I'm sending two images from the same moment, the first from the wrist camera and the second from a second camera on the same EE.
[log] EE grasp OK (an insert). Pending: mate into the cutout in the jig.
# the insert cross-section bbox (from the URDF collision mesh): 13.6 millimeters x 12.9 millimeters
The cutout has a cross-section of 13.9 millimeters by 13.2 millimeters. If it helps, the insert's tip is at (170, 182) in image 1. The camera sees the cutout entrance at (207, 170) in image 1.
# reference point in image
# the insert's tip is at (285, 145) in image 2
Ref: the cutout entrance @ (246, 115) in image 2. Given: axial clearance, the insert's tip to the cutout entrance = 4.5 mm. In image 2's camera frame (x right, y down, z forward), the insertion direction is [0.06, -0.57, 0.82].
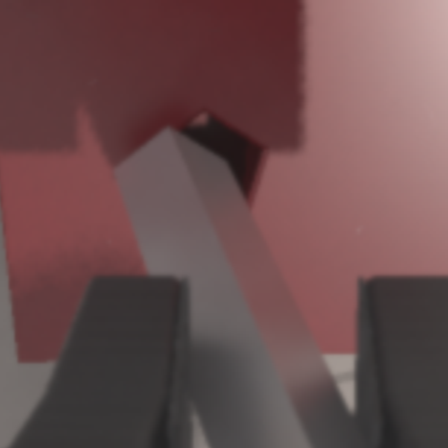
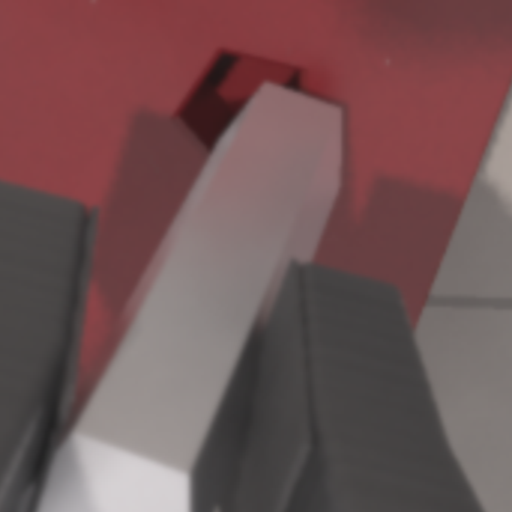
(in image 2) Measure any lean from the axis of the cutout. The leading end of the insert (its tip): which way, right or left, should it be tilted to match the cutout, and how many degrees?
Left, 11°
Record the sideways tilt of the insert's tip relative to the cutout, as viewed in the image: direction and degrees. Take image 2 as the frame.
Right, 11°
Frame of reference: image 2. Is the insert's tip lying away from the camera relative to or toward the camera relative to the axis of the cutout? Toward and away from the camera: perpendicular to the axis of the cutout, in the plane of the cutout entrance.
away
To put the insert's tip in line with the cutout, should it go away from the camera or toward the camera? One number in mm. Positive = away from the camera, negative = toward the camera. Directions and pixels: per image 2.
-1.7
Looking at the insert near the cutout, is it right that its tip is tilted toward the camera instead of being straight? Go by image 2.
No
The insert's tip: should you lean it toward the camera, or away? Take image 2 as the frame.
toward
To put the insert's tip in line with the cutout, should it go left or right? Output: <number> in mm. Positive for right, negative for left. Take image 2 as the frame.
-4.0
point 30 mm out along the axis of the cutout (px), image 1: (200, 277)
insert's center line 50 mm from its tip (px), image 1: (252, 383)
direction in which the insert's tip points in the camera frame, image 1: [-0.20, -0.46, 0.86]
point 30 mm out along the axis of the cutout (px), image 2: (248, 244)
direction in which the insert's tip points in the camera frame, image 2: [0.25, -0.51, 0.82]
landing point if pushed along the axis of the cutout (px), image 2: (284, 127)
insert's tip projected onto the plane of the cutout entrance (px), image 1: (171, 168)
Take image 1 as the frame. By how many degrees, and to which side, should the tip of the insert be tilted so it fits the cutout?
12° to the right
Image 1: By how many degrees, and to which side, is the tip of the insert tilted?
12° to the left
